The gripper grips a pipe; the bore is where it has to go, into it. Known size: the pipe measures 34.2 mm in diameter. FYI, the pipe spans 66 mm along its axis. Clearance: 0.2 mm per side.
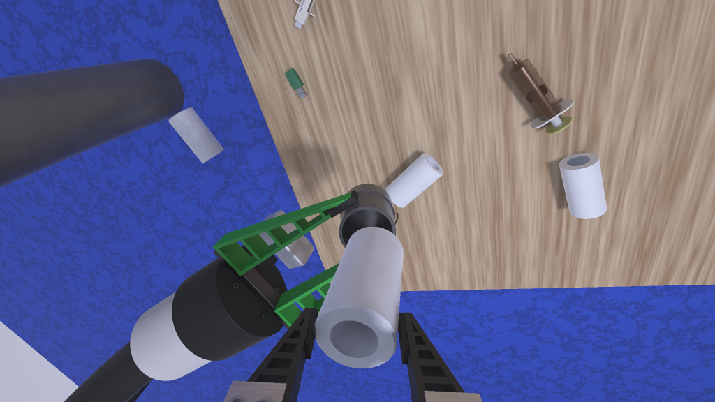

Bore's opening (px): [367, 233]
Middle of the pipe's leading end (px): [374, 251]
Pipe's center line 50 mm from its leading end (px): [360, 311]
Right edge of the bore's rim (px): [392, 232]
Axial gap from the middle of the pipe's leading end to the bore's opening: 24.4 mm
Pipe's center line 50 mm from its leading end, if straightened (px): [377, 310]
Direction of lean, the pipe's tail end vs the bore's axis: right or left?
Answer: Left
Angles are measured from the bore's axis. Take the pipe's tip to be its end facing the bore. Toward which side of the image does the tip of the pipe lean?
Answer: Right
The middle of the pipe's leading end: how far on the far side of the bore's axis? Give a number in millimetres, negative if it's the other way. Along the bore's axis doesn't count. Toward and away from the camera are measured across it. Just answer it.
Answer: +0.3
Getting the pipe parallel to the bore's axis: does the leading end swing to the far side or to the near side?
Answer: Far side
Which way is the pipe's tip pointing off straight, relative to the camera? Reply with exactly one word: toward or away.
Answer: toward
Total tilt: 9°
